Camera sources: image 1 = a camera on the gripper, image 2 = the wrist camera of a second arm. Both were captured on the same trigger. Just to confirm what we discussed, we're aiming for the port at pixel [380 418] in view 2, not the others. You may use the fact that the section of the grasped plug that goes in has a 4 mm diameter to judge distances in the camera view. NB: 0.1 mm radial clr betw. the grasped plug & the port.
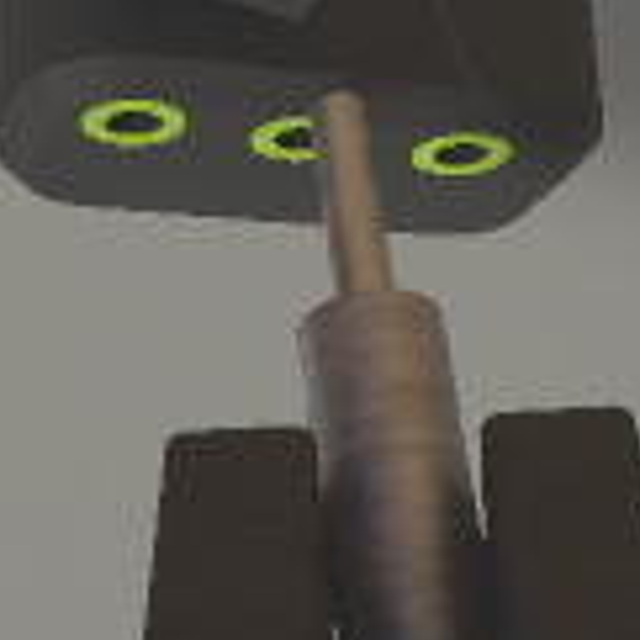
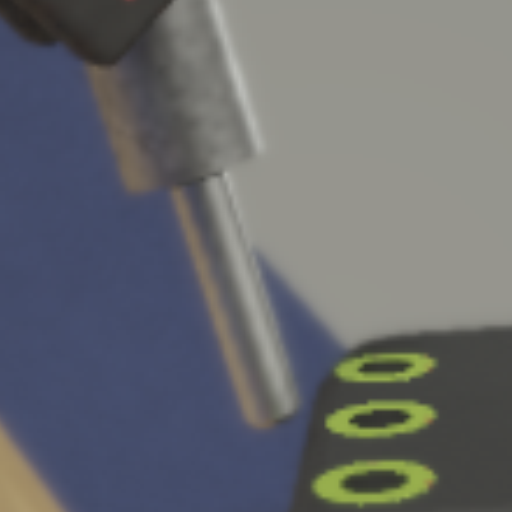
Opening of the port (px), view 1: (301, 139)
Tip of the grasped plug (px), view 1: (335, 103)
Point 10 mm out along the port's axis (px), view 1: (308, 267)
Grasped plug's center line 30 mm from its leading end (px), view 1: (395, 494)
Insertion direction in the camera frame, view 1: [-0.04, -0.94, 0.34]
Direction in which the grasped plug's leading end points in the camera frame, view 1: [-0.10, -0.85, 0.51]
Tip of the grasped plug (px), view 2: (276, 420)
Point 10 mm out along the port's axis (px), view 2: (367, 276)
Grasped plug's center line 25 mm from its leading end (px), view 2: (162, 67)
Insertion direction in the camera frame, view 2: [0.09, 0.96, 0.27]
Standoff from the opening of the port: 0.4 mm
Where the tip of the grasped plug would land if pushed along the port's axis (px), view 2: (277, 426)
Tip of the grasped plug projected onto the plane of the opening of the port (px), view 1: (335, 97)
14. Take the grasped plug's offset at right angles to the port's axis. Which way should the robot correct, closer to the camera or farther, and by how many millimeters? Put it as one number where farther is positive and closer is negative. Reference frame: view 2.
-0.7 mm
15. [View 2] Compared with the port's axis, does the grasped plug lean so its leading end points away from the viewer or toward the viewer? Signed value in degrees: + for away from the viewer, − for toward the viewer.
-1.3
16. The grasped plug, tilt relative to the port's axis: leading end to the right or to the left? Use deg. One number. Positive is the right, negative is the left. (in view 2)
+11.5
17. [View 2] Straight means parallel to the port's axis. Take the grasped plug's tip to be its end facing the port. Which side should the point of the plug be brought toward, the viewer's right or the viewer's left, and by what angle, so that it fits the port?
The viewer's left, 11.5°
